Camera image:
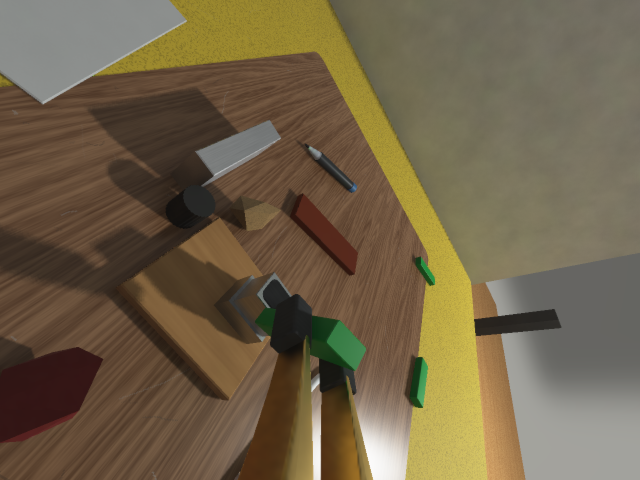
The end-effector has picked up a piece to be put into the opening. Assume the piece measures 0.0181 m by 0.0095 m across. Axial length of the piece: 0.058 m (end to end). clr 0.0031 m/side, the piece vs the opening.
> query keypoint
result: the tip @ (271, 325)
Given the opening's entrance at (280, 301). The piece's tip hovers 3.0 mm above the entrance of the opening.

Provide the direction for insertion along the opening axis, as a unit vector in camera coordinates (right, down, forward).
[-0.77, 0.30, 0.57]

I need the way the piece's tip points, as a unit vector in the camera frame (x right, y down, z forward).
[-0.59, 0.11, 0.80]

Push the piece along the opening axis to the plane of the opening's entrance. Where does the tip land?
(267, 325)

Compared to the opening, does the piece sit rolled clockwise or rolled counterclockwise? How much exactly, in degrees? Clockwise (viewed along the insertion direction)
8 degrees counterclockwise

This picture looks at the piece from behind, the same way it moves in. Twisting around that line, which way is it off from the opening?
Counterclockwise.

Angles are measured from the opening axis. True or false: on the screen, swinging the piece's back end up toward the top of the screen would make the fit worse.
False

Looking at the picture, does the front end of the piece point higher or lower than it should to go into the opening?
higher

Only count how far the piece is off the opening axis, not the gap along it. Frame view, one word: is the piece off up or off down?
down

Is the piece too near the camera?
Yes

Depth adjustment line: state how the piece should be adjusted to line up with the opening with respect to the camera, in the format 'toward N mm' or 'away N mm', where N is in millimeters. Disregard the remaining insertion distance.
away 12 mm

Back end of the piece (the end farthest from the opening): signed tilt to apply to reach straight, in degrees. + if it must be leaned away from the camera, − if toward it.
16°

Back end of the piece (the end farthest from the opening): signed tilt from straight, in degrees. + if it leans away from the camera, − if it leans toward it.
-16°

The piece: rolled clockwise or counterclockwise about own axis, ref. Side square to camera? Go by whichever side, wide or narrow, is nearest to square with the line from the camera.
clockwise
